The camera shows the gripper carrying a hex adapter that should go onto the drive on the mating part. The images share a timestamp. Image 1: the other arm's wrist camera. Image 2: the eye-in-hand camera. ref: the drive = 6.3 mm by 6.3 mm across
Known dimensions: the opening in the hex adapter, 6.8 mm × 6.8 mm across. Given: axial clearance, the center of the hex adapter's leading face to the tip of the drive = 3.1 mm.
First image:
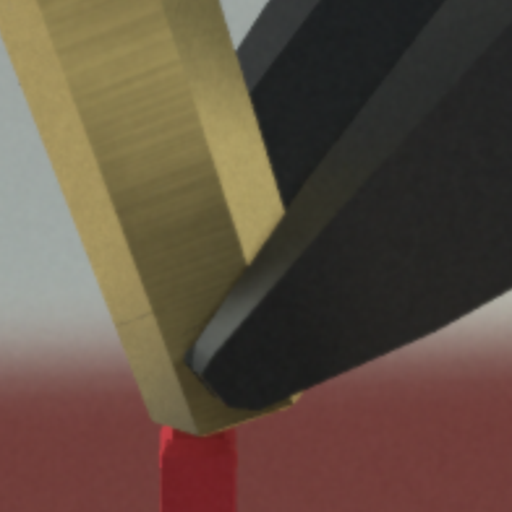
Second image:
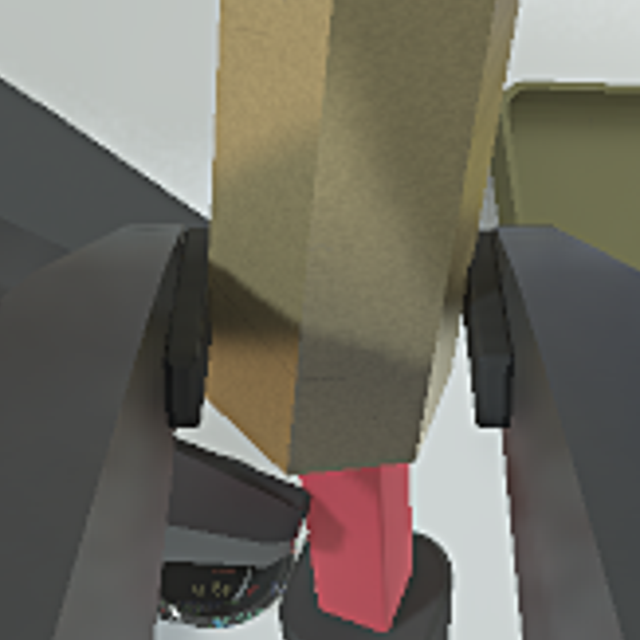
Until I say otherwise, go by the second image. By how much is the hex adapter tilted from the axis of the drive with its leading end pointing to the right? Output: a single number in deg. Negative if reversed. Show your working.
Leading end at (328, 386)
20 mm back along its center line: (357, 139)
If it were straight, that would be at (312, 233)
The difference has a component of 53.2 px to the right
At about 19.21 px/mm, that's 53.2 / 19.21 = 2.8 mm
Its tail end leans asin(2.8 / 20) = 8° that way, so its leading end points to the left
Answer: -8

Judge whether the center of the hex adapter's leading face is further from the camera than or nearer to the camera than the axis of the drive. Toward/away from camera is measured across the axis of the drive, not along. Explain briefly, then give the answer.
The second image: leading end at (328, 386), drive at (347, 355)
The first image: leading end at (240, 393), drive at (198, 429)
Let g be the gap along the axis, d the offset away from the second image's camera, and s the offset to the right in the second image
s ≈ -1.3 mm
In the second image it looks -1.7 mm out along the axis: 0.41 g + 0.91 d + 0.01 s = -1.7
In the first image it looks 2.9 mm out along the axis: 0.93 g - 0.17 d + 0.34 s = 2.9
Solving: g = 3.0 mm, d = -3.2 mm
Answer: nearer

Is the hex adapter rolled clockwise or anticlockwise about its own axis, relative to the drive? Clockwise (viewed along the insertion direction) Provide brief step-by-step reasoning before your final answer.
Across its leading end, its midline runs from (225, 354) to (433, 418)
Matched to the drive, that would run from (227, 351) to (432, 421)
So it's rolled about 3° anticlockwise
Answer: anticlockwise

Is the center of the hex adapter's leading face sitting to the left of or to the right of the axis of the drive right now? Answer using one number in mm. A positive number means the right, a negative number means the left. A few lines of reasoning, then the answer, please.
Leading end at (328, 386), drive at (347, 355)
Gap along the axis ≈ 3.1 mm
Pushed straight on, it lands at (330, 405)
Its miss has a component of 21.0 px to the left
Scale that way ≈ 16.05 px/mm
Offset = 21.0 / 16.05 = 1.3 mm
Answer: -1.3

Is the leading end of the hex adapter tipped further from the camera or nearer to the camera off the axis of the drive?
nearer

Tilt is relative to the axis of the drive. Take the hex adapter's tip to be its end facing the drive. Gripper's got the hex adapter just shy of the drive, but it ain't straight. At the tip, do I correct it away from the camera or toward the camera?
Away
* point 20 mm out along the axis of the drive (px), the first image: (198, 182)
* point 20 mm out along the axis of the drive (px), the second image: (335, 204)
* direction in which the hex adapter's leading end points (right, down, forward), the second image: [-0.07, 0.69, 0.72]
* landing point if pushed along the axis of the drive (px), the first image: (240, 428)
